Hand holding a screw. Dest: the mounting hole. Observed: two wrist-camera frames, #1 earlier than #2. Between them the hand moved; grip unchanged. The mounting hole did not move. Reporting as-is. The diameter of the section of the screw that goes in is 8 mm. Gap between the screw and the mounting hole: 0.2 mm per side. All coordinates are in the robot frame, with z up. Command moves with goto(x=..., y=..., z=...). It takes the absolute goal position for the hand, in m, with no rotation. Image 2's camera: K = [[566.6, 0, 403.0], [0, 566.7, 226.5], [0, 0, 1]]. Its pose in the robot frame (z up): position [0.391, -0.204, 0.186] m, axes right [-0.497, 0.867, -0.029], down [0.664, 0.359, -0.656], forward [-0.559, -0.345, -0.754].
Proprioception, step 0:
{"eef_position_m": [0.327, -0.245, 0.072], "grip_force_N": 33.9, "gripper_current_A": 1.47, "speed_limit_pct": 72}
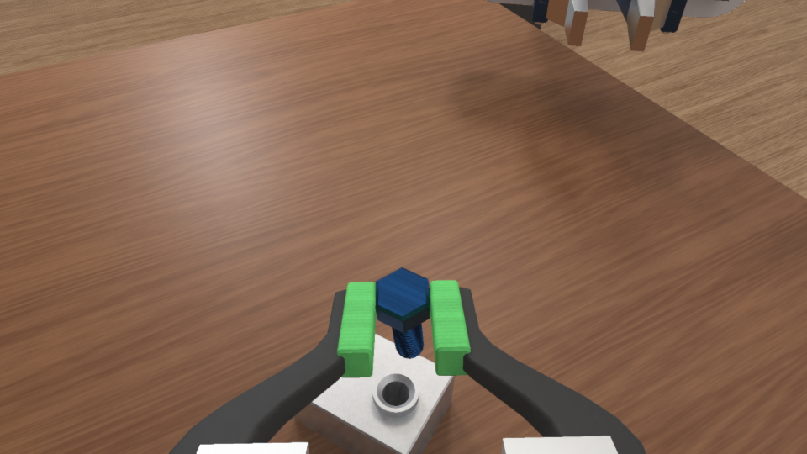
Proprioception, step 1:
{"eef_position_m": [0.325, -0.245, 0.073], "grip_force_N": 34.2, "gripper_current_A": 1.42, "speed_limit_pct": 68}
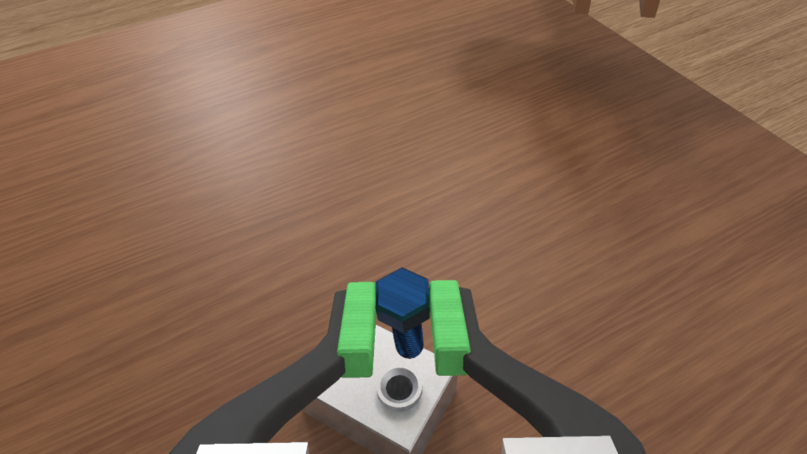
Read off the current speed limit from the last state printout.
68%

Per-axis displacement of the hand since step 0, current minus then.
[-0.002, 0.000, 0.001]

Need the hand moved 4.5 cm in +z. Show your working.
Now at [0.325, -0.245, 0.073]
Move by [0.000, 0.000, 0.045]
x: 0.325 + 0.000 = 0.325
y: -0.245 + 0.000 = -0.245
z: 0.073 + 0.045 = 0.118
Answer: goto(x=0.325, y=-0.245, z=0.118)
